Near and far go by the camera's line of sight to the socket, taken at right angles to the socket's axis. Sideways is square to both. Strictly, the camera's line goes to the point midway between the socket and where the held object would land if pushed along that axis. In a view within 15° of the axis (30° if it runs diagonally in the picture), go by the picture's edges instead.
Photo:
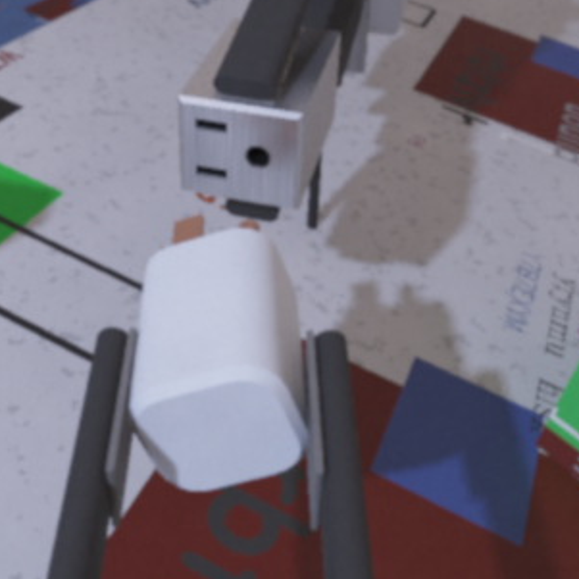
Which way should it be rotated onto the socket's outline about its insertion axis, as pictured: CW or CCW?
CW

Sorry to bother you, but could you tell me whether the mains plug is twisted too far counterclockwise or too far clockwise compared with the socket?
Counterclockwise

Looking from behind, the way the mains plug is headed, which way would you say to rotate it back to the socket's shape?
Clockwise.

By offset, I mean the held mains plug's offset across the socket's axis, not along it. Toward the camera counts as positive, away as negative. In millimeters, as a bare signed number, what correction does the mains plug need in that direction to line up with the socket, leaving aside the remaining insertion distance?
6

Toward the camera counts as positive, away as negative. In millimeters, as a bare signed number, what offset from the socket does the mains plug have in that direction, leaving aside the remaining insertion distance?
-6

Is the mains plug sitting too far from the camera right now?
Yes

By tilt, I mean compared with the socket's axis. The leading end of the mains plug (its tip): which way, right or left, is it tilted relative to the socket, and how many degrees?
Left, 16°

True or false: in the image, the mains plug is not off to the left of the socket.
True

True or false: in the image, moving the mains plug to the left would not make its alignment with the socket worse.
True
